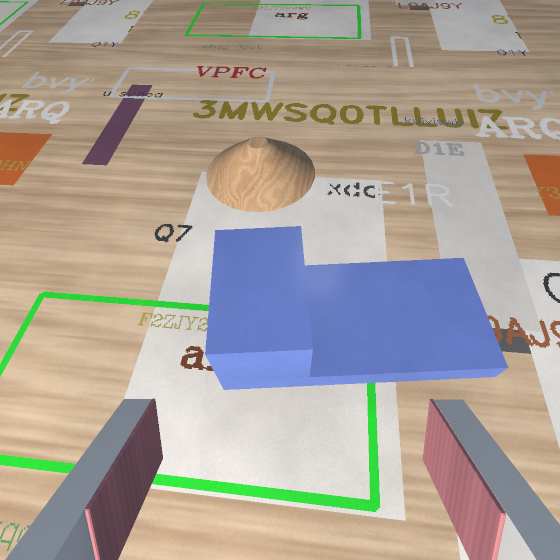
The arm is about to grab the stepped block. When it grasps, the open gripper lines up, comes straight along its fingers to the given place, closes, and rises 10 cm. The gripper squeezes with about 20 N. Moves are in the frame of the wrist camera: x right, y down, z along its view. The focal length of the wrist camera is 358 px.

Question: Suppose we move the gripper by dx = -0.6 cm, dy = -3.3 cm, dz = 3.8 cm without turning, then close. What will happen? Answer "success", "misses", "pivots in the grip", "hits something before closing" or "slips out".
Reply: success

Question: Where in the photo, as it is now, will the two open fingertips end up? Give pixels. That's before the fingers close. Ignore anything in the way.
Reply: [175, 318] and [376, 317]

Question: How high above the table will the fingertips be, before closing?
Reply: 2.3 cm
